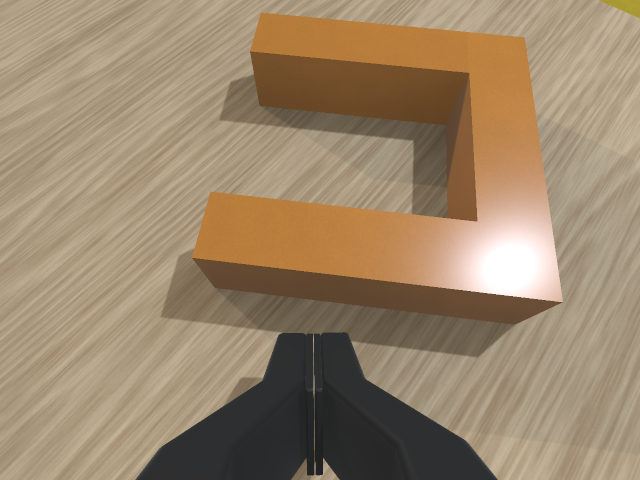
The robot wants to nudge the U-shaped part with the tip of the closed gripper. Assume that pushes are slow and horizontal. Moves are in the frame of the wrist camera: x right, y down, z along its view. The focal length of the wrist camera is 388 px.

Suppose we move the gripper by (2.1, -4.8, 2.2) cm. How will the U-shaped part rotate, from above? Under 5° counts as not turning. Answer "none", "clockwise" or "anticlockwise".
none

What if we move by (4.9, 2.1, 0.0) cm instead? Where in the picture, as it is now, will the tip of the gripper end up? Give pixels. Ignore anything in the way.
(496, 449)

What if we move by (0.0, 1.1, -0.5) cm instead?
(313, 419)
